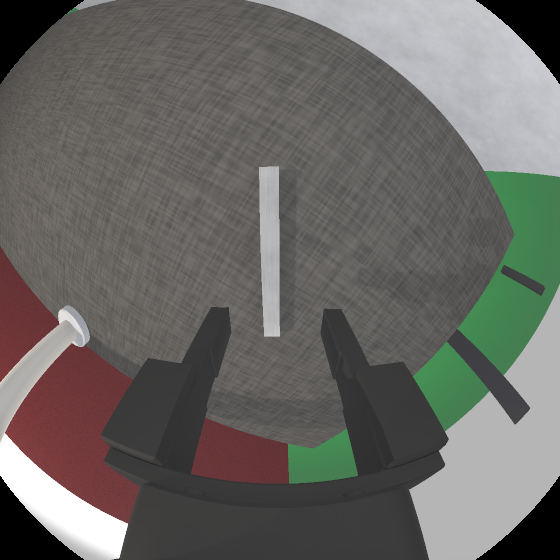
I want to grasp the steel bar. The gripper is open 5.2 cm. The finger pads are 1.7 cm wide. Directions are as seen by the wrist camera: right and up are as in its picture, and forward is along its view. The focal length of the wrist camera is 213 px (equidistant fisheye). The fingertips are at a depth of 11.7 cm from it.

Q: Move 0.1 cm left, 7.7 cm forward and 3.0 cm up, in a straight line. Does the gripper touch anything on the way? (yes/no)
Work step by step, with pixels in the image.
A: Path of the gripper's tip: [276, 321] to [276, 271]
Height above the table: 13.9 cm to 5.6 cm
Nothing is in the way.
Answer: no

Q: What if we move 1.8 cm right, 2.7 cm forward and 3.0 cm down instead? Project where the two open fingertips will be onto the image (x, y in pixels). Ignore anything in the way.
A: [266, 354] and [338, 353]

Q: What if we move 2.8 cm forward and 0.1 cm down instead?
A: [239, 313] and [314, 314]
